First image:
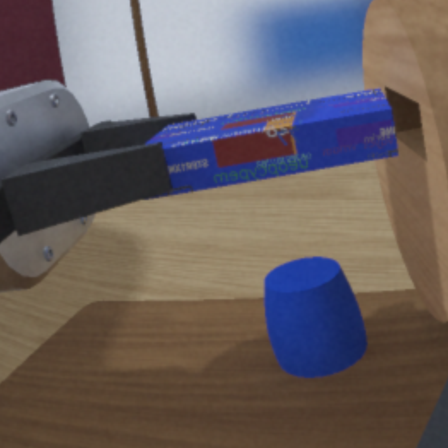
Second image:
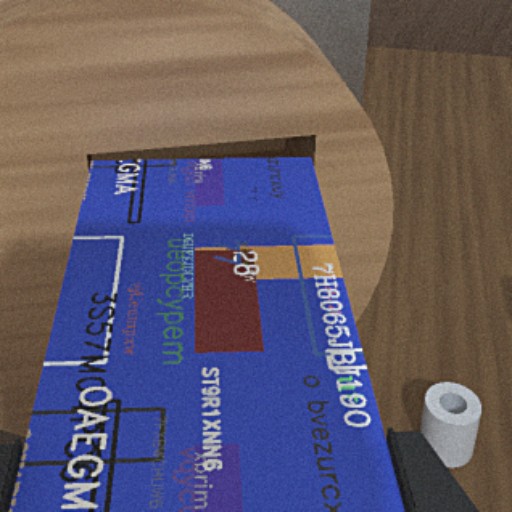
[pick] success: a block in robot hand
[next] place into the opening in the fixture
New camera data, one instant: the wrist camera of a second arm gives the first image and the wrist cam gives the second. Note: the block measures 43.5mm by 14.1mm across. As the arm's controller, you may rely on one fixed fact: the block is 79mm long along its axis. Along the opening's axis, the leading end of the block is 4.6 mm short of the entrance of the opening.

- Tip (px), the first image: (388, 118)
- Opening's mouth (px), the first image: (403, 120)
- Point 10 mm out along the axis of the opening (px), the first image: (373, 126)
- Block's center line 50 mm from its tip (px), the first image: (237, 144)
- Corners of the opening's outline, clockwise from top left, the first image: (384, 85), (419, 103), (427, 162), (391, 133)
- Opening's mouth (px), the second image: (204, 181)
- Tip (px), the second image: (202, 188)
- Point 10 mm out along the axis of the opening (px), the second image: (212, 207)
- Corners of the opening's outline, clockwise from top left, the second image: (86, 154), (316, 134), (312, 205), (94, 227)
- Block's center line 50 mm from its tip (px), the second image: (205, 373)
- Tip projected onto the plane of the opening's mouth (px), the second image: (199, 176)
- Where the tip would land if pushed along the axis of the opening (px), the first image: (402, 115)
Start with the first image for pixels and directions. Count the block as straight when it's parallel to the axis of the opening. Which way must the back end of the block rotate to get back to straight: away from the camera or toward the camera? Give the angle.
Toward the camera, 7.5°
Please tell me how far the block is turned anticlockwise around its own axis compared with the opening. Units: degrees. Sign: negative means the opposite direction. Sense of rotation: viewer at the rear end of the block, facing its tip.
-0.3
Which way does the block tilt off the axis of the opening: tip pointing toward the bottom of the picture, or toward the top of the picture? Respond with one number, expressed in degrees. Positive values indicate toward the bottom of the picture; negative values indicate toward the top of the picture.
1.4
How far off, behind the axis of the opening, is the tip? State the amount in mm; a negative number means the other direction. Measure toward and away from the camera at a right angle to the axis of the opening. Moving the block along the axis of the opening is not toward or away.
1
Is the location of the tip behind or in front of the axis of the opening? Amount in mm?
Behind, 1 mm
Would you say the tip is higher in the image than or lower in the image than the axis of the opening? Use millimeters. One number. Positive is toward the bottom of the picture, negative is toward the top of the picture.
-1
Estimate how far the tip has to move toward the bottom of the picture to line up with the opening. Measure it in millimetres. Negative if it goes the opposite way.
1
